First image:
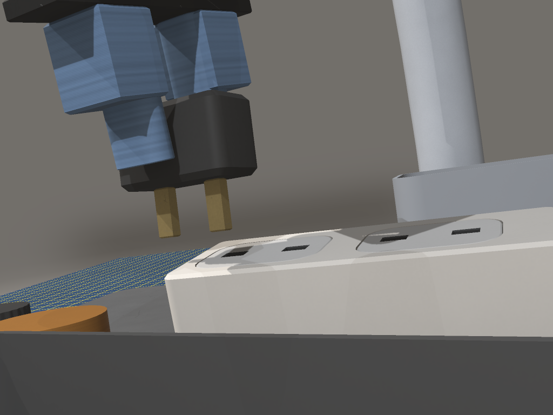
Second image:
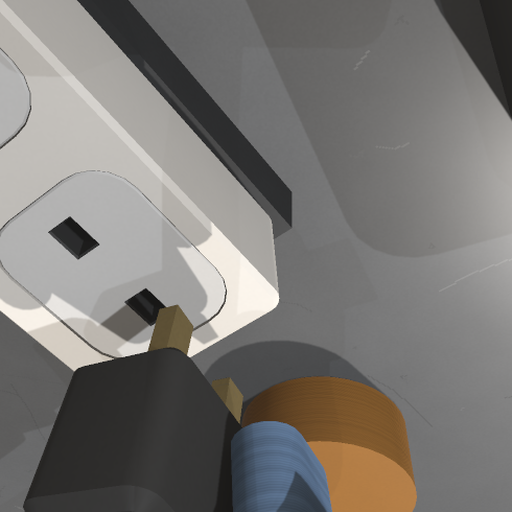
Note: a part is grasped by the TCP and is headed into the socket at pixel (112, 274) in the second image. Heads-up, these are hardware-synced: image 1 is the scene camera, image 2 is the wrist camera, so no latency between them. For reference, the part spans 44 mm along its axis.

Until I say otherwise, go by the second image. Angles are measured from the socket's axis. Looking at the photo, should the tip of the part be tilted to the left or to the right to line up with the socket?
To the left.
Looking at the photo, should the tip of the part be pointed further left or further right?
It should be pointed further left.
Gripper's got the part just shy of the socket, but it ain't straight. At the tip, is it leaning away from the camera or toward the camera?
Toward
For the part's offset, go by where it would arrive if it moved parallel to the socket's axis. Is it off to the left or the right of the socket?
right
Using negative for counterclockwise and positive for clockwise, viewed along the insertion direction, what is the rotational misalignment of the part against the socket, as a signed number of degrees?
+12°
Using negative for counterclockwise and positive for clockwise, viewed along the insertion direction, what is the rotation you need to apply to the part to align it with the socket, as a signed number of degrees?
-12°
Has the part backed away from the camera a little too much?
Yes
